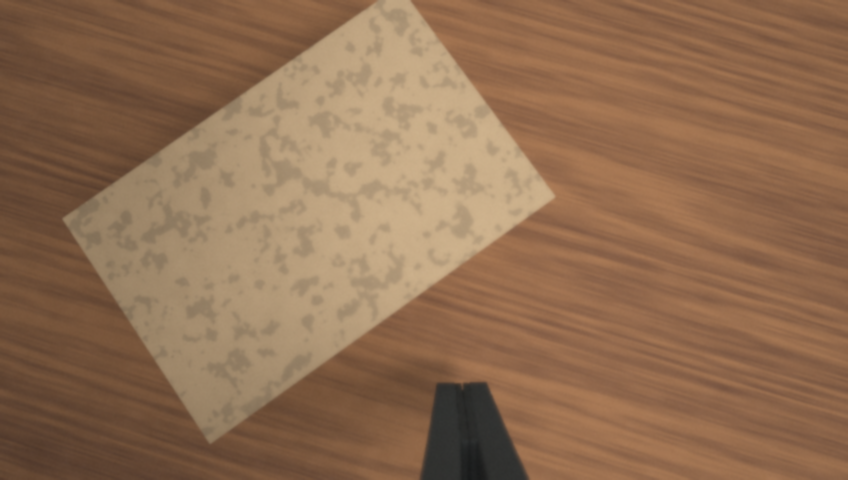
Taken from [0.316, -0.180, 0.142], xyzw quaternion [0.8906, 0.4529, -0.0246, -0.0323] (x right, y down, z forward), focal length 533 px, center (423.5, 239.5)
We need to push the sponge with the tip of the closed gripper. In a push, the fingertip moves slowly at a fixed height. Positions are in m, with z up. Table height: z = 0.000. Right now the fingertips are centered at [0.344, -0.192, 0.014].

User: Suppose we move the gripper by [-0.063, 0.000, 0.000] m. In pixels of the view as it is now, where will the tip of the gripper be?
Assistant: [306, 196]

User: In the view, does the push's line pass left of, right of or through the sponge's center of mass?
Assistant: Through it

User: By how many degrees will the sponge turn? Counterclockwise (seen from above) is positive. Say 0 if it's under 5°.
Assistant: 0

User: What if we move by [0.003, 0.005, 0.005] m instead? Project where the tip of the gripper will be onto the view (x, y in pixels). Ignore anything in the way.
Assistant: [489, 414]

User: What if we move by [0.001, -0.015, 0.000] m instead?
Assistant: [413, 452]

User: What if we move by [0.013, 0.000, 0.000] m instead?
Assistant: [494, 457]
